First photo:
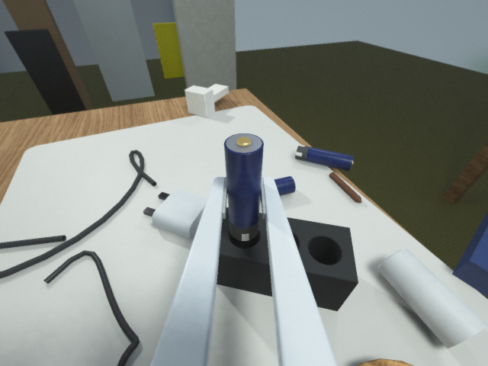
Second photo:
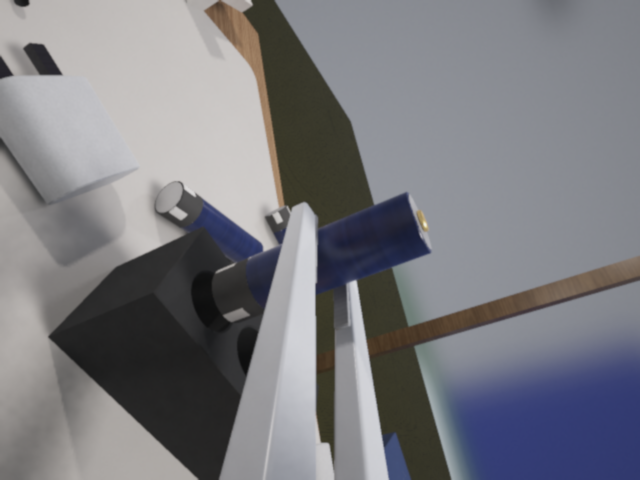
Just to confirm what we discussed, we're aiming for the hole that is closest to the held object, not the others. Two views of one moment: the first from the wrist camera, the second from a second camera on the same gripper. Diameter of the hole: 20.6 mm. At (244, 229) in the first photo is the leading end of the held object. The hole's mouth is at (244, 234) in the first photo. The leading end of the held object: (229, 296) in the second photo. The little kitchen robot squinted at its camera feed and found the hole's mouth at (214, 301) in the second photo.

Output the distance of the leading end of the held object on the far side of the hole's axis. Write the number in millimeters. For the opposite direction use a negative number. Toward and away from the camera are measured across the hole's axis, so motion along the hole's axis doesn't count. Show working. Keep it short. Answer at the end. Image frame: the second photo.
The second photo: leading end at (229, 296), hole at (214, 301)
The first photo: leading end at (244, 229), hole at (244, 234)
Let g be the gap along the axis, d the offset away from the second photo's camera, and s the offset downward in the second photo
s ≈ 0.3 mm
In the second photo it looks 5.1 mm out along the axis: 0.82 g + 0.57 d = 5.1
In the first photo it looks -0.3 mm across the axis (right is positive): 0.64 d + 0.77 s = -0.3
Solving: g = 6.8 mm, d = -0.8 mm
So: -0.8
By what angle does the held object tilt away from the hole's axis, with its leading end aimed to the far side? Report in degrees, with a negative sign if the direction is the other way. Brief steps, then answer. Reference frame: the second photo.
If it were straight, the held object would be seen about 57° from end-on
It's seen about 57° from end-on
Its rear end leans 57 - 57 = 0°
So: 0
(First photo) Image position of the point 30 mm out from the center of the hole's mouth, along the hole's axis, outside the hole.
(244, 203)
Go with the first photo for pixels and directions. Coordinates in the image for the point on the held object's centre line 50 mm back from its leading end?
(243, 168)
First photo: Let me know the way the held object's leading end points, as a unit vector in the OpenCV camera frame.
[0.00, 0.75, 0.67]
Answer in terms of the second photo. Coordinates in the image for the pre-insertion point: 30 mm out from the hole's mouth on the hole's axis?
(291, 271)
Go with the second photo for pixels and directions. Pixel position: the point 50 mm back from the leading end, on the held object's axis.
(370, 241)
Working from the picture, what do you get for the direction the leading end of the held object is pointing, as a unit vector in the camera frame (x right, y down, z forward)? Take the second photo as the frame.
[-0.88, 0.35, 0.31]
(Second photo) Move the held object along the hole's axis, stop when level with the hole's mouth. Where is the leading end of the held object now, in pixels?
(213, 302)
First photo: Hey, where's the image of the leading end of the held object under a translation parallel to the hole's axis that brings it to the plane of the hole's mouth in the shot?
(244, 235)
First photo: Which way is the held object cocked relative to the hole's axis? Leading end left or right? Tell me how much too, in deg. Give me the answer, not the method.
0 degrees
